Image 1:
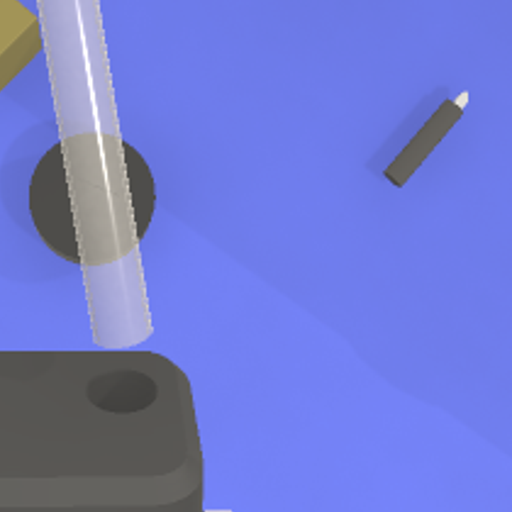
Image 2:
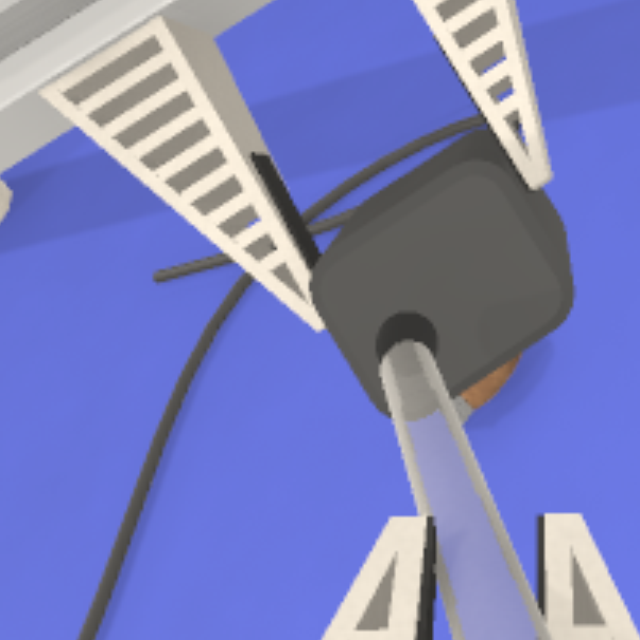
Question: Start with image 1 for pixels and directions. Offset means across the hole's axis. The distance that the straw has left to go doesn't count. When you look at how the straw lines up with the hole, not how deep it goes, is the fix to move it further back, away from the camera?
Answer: No
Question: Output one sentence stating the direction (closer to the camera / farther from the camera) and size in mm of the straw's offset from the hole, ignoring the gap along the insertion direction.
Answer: The straw is 1 mm farther from the camera.
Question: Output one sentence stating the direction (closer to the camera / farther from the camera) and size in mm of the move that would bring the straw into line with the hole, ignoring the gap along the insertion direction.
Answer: Move it 1 mm closer to the camera.
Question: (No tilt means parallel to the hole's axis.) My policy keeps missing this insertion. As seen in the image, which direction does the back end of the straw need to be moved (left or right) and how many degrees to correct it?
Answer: Right, 10 degrees
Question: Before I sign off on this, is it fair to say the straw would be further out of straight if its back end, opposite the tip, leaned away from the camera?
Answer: Yes
